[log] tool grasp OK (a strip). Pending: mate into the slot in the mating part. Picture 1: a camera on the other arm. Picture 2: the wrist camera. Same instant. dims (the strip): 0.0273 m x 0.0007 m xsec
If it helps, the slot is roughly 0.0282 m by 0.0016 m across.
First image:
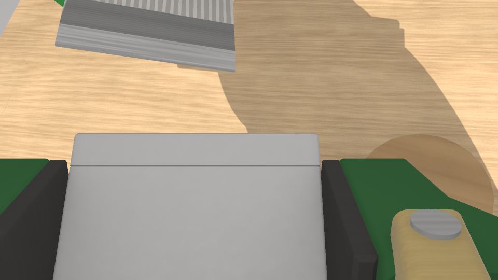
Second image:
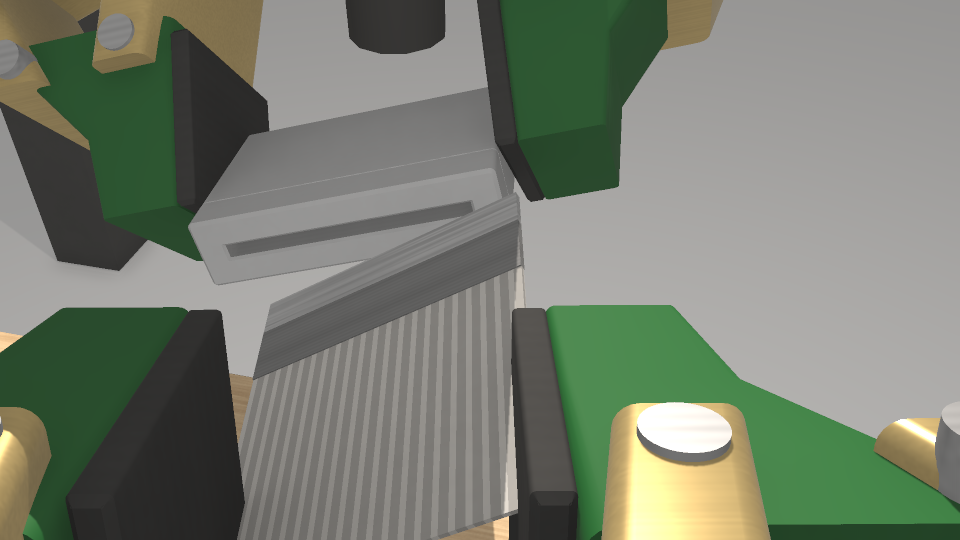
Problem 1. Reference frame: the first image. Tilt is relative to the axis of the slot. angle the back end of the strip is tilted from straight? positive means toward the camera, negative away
-9°

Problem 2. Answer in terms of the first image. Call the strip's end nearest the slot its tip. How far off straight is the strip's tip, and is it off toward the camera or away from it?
9°, toward the camera

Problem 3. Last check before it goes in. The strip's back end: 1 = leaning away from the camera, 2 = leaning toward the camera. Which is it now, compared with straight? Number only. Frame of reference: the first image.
1

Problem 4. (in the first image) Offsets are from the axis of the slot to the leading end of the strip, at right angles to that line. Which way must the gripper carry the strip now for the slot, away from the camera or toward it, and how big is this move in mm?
Away from the camera, 2 mm.

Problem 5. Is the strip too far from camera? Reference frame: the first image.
No

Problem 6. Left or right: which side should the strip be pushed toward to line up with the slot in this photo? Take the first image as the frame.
right

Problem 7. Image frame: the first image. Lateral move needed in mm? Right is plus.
8 mm
